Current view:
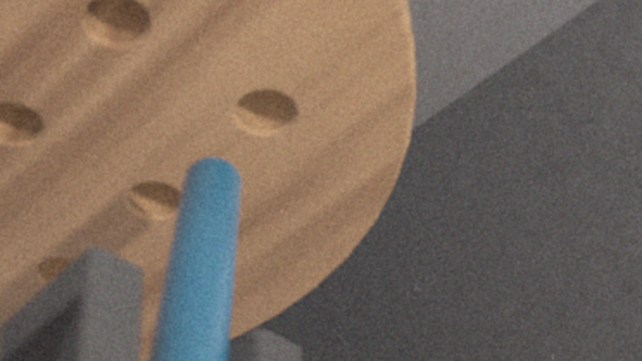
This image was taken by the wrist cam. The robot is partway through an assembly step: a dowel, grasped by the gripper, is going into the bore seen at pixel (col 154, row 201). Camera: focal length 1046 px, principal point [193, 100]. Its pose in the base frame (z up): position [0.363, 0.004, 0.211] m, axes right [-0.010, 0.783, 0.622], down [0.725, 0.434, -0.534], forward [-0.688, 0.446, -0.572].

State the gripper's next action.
Tilt the dowel's tail end 3° to the right and 23° away from the viewer, pivoting on its tip. Move the dowel 9.1 mm to the left and 18.3 mm away from the viewer. Then push it straight in.
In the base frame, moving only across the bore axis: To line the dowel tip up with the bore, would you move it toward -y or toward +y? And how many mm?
3.2 mm +y
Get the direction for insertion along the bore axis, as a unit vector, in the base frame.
[-1.00, 0.05, 0.00]
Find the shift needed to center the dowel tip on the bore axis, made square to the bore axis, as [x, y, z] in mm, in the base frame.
[0.1, 3.2, -20.2]
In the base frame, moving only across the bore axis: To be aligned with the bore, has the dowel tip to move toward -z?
yes
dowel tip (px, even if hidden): [212, 181]
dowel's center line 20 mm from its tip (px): [203, 247]
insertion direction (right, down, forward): [0.05, -0.70, 0.71]
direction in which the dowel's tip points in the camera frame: [0.08, -0.37, 0.92]
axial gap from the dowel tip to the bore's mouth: 10.3 mm
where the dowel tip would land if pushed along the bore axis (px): [214, 132]
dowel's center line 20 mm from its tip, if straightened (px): [208, 290]
